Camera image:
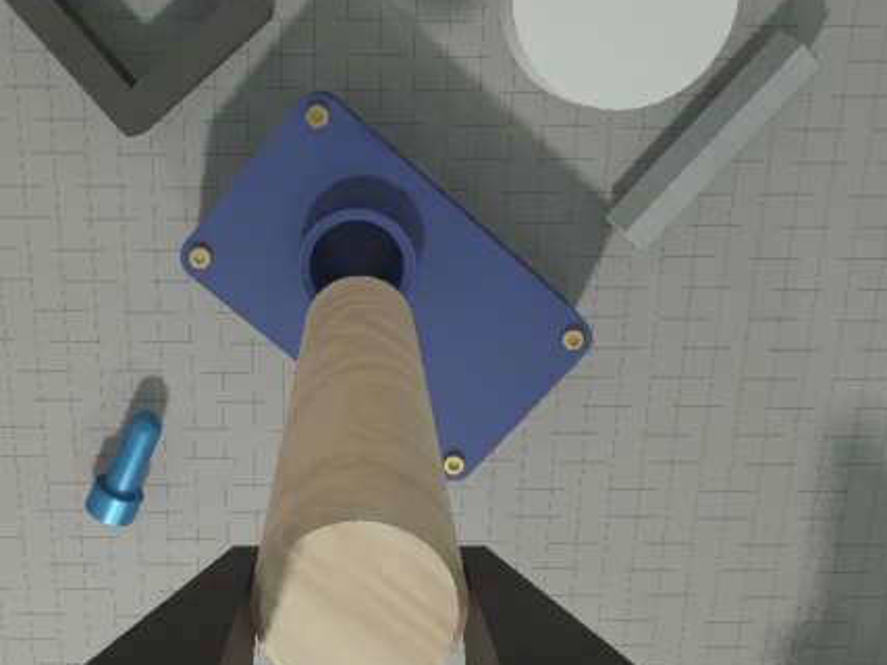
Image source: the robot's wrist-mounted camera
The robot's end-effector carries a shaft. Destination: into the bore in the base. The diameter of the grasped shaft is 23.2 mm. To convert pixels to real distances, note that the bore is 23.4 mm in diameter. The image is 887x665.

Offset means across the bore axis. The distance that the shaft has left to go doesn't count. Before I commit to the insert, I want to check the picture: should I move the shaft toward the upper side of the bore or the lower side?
Move it toward the upper side in the picture.

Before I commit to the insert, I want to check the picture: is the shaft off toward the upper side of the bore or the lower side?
It's off toward the lower side in the picture.
